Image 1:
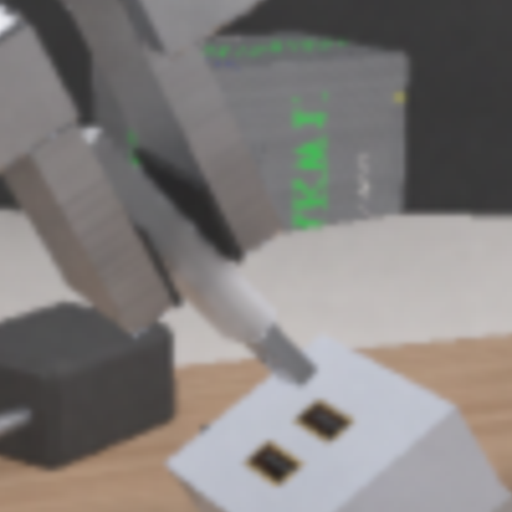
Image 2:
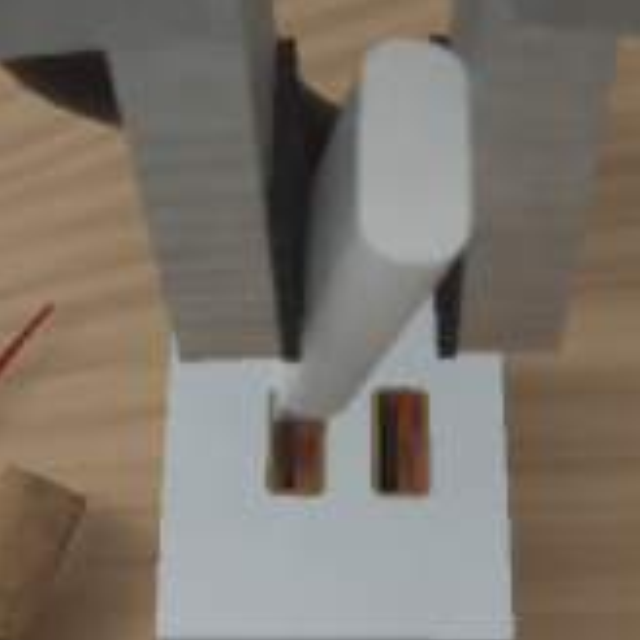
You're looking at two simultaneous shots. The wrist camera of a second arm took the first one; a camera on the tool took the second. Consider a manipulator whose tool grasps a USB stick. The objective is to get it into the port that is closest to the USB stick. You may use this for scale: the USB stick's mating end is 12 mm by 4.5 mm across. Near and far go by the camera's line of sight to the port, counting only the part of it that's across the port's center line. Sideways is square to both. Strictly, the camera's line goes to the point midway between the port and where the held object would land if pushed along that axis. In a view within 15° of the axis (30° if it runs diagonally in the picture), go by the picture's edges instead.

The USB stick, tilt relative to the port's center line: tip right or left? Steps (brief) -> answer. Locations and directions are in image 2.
Tip at (297, 367)
50 mm back along its center line: (402, 170)
If it were straight, that would be at (304, 41)
The difference has a component of 98.8 px right
At about 14.23 px/mm, that's 98.8 / 14.23 = 6.9 mm
Its back end leans asin(6.9 / 50) = 8° that way, so its tip points left
Answer: left

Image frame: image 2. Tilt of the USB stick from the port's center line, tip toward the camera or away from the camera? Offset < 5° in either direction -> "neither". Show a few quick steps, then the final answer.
Tip at (297, 367)
50 mm back along its center line: (402, 170)
If it were straight, that would be at (304, 41)
The difference has a component of 111.0 px toward the camera
At about 10.17 px/mm, that's 111.0 / 10.17 = 10.9 mm
Its back end leans asin(10.9 / 50) = 13° that way, so its tip points away from the camera
Answer: away

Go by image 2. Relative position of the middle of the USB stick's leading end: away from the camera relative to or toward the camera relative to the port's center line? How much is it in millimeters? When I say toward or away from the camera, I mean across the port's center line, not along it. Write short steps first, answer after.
Image 2: tip at (297, 367), port at (296, 439)
Image 1: tip at (298, 375), port at (323, 420)
Let g be the gap along the axis, d the offset away from image 2's camera, and s the offset to the right in image 2
s ≈ 0.0 mm
In image 2 it looks 7.7 mm out along the axis: 0.44 g + 0.9 d = 7.7
In image 1 it looks 9.0 mm out along the axis: 0.85 g - 0.51 d - 0.13 s = 9.0
Solving: g = 12.2 mm, d = 2.6 mm
Answer: 2.6 mm away
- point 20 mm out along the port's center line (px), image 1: (269, 337)
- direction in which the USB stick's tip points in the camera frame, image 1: [0.61, 0.66, 0.45]
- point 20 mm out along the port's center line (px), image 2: (298, 352)
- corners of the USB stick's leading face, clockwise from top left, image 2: (277, 314), (319, 316), (317, 422), (274, 420)
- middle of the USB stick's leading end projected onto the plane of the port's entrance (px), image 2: (296, 419)
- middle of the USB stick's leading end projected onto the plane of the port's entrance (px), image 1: (331, 425)
